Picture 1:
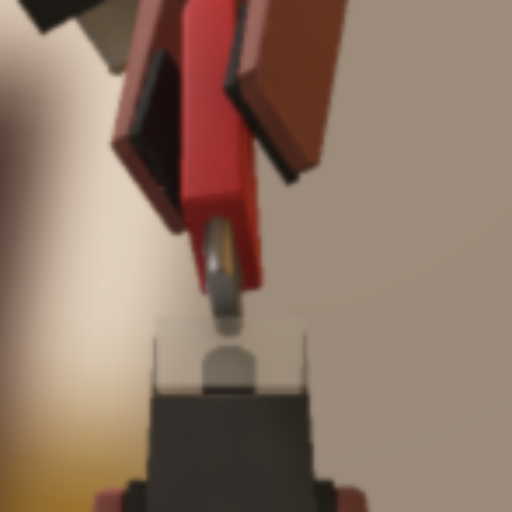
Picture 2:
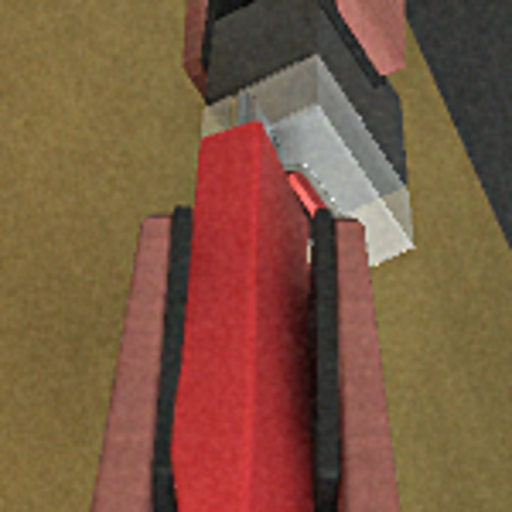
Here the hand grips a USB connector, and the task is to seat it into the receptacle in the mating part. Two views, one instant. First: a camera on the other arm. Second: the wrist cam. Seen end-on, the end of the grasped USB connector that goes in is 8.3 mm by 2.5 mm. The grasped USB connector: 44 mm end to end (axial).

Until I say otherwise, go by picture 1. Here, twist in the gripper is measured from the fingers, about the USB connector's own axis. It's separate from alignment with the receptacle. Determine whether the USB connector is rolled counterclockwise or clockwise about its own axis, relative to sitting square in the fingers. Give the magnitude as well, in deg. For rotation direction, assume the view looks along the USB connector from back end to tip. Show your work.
Across its tip, its midline runs from [210, 307] to [239, 303]
Square in the fingers, that would run from [212, 311] to [237, 299]
So it's rolled about 23° counterclockwise
Final answer: Counterclockwise, 23°
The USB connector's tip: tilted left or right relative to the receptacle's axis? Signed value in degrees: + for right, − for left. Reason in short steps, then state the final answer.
Tip at [224, 305]
30 mm back along its center line: [219, 96]
If it were straight, that would be at [225, 94]
The difference has a component of 5.7 px left
At about 9.64 px/mm, that's 5.7 / 9.64 = 0.6 mm
Its back end leans asin(0.6 / 30) = 1° that way, so its tip points right
Final answer: 1
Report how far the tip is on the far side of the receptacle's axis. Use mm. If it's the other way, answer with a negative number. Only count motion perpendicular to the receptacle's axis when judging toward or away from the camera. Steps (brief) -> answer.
Picture 1: tip at [224, 305], receptacle at [229, 387]
Picture 2: tip at [256, 127], receptacle at [307, 206]
Let g be the gap along the axis, d the offset away from picture 1's camera, and s the offset to the right in picture 1
s ≈ -0.4 mm
In picture 1 it looks 6.8 mm out along the axis: 0.75 g - 0.66 d = 6.8
In picture 2 it looks -6.7 mm out along the axis: 0.65 g + 0.66 d + 0.38 s = -6.7
Solving: g = 0.2 mm, d = -10.1 mm
Final answer: -10.1
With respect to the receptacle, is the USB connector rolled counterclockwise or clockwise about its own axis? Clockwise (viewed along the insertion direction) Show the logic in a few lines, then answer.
Across its tip, its midline runs from [210, 307] to [239, 303]
Matched to the receptacle, that would run from [210, 305] to [239, 305]
So it's rolled about 9° clockwise
Final answer: Clockwise
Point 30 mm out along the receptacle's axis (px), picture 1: [228, 169]
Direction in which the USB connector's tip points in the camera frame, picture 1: [0.04, 0.52, -0.85]
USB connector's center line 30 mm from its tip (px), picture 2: [247, 397]
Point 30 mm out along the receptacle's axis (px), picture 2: [303, 491]
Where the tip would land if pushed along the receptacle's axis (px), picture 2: [256, 126]
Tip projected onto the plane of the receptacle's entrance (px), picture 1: [224, 306]
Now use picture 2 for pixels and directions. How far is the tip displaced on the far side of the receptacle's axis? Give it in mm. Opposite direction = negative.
-8.8
